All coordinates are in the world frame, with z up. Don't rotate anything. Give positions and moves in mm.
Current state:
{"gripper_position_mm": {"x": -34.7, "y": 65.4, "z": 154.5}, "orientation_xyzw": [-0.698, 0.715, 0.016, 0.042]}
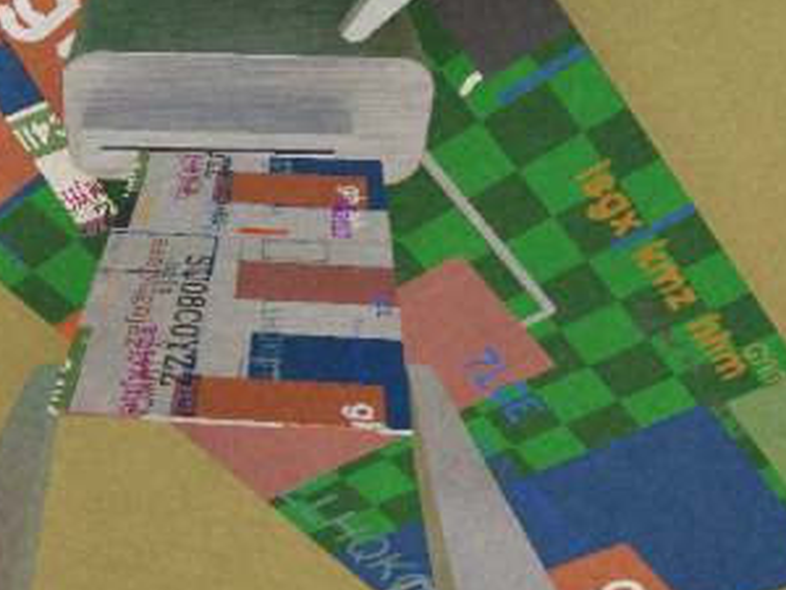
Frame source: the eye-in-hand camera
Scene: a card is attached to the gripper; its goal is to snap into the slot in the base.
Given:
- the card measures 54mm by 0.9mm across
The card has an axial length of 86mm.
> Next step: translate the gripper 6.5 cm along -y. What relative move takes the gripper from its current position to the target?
{"x": 0.0, "y": -65.0, "z": 0.0}
